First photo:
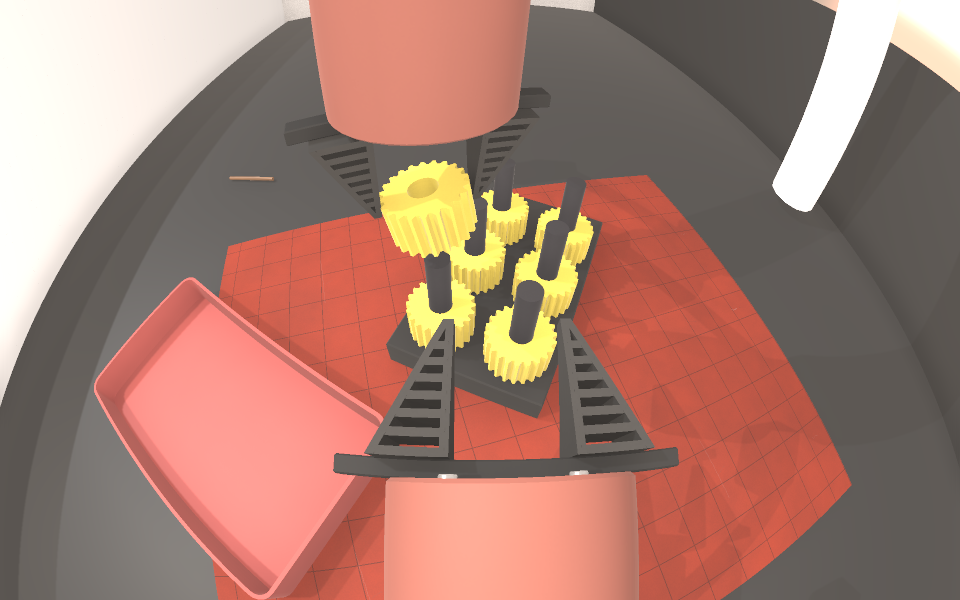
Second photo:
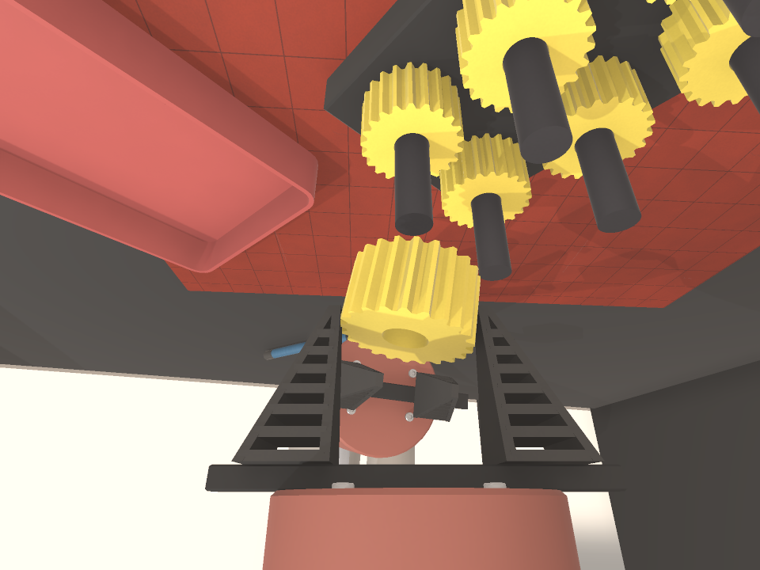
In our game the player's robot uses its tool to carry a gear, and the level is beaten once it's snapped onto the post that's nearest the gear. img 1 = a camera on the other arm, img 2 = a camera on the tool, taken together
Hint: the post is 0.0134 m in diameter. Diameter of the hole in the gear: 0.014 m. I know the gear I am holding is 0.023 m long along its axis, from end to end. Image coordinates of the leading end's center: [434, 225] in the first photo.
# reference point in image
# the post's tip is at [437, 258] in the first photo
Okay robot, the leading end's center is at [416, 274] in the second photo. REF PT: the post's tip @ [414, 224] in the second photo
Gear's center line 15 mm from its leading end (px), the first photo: [426, 201]
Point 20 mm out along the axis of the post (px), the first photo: [435, 229]
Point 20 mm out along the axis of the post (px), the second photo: [415, 274]
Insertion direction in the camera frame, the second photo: [0.02, -0.88, 0.47]
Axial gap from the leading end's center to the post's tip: 20.8 mm
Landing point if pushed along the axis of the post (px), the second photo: [414, 221]
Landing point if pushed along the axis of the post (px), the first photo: [436, 256]
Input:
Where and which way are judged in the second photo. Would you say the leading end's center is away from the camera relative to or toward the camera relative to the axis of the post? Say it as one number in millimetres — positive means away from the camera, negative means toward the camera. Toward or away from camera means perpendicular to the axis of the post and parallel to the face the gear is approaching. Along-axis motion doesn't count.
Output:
-2.0
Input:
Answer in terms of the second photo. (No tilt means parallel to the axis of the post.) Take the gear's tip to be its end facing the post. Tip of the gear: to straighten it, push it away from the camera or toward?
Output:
Toward
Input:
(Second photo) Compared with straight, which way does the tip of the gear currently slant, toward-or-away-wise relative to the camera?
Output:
Away from the camera
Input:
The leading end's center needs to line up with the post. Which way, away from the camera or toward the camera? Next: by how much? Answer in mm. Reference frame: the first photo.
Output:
2.0 mm toward
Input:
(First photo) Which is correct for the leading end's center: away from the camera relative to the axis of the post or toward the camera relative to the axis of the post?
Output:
Away
